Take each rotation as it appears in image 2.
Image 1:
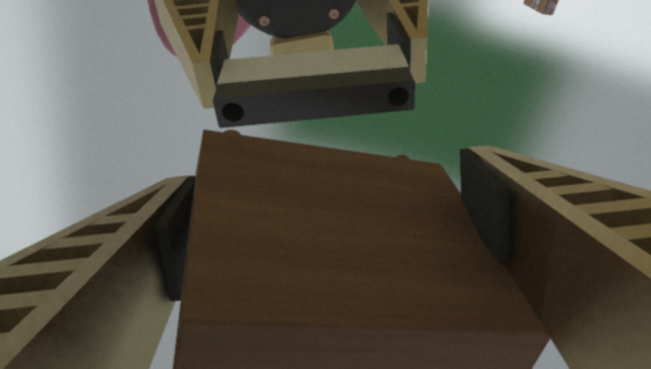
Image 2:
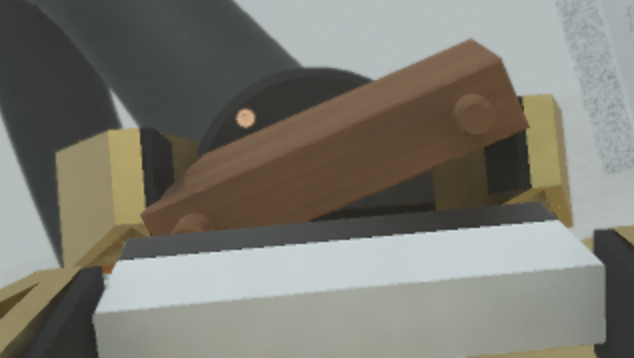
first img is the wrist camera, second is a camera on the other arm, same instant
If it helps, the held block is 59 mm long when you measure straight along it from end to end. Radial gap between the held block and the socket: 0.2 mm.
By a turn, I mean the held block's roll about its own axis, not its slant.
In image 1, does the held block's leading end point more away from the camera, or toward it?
Away

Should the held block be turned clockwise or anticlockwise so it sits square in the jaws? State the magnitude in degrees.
Clockwise, 20°

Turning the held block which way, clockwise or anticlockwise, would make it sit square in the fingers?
Clockwise
